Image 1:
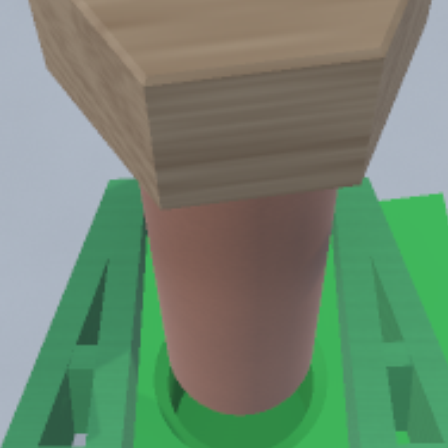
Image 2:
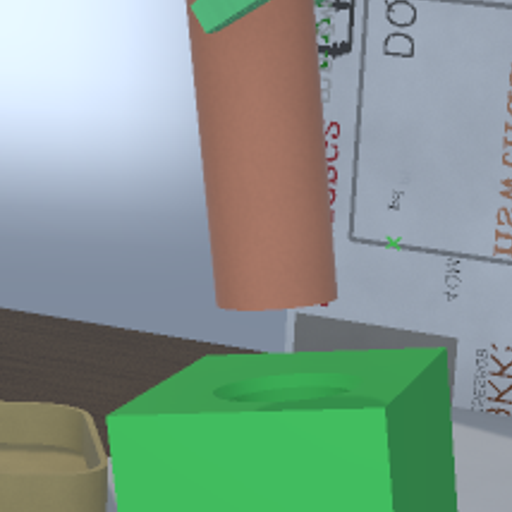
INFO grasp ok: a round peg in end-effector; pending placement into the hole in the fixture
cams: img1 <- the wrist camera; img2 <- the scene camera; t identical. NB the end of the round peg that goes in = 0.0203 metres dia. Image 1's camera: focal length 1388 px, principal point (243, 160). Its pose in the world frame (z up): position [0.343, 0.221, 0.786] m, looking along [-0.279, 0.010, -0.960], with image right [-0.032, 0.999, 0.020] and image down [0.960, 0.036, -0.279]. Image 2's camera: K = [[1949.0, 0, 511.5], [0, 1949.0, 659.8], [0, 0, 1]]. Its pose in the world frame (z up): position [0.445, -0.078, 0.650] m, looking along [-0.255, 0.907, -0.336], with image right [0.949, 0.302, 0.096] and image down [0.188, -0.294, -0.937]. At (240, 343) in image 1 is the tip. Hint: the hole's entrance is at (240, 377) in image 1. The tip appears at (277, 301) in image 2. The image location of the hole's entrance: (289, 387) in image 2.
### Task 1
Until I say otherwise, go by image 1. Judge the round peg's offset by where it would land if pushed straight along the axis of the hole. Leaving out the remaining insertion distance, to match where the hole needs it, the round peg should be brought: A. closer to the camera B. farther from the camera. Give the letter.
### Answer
A
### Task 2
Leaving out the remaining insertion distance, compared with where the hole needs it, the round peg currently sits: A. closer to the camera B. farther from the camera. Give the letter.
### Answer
B
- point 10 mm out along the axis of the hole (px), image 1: (240, 357)
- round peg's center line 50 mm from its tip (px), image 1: (239, 202)
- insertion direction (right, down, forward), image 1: [0.00, 0.42, 0.91]
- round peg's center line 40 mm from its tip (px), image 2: (254, 50)
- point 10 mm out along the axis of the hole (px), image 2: (283, 327)
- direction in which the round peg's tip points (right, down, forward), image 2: [0.05, 0.95, 0.32]
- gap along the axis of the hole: 14.5 mm
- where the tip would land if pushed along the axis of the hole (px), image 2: (285, 387)
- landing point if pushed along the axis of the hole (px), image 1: (240, 372)
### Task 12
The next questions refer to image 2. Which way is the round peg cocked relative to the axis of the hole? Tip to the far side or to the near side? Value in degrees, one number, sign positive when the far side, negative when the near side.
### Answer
0.1
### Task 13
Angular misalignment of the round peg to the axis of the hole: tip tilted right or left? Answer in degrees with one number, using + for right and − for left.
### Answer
-0.3
